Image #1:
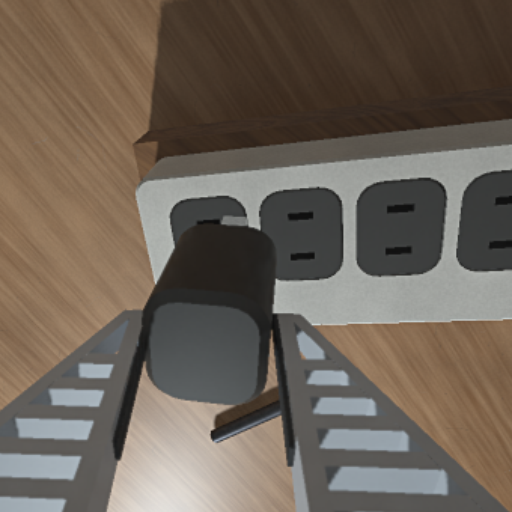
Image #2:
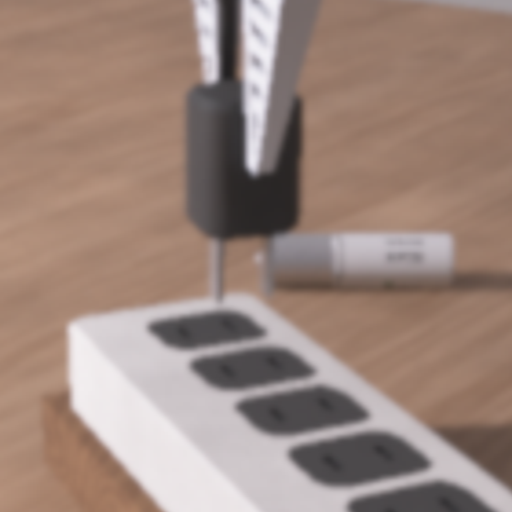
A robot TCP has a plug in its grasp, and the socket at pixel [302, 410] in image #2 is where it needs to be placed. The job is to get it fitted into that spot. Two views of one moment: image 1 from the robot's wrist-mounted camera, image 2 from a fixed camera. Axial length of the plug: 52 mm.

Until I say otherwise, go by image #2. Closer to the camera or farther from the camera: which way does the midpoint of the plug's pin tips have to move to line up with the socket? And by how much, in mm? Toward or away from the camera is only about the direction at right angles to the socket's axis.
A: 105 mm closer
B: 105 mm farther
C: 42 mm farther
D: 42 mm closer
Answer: D
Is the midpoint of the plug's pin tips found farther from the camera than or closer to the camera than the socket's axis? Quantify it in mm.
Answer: 42 mm farther
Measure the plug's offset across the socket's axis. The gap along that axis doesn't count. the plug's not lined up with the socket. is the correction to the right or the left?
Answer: to the right
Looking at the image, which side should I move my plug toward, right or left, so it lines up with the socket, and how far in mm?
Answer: Right, 15 mm
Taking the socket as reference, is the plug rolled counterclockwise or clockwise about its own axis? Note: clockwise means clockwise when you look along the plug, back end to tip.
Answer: Clockwise
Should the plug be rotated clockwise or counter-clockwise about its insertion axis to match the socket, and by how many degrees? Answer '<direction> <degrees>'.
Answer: counter-clockwise 8
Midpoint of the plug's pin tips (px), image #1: (235, 240)
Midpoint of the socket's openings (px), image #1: (399, 230)
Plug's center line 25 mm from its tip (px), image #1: (222, 284)
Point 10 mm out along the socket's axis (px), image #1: (406, 245)
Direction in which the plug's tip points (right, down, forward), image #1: [0.17, -0.50, 0.85]
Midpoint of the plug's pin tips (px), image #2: (241, 296)
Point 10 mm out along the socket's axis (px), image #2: (304, 370)
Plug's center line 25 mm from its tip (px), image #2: (242, 200)
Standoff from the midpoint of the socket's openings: 11 mm
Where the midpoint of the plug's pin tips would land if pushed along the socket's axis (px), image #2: (240, 338)
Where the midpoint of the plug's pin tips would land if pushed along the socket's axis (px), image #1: (239, 224)
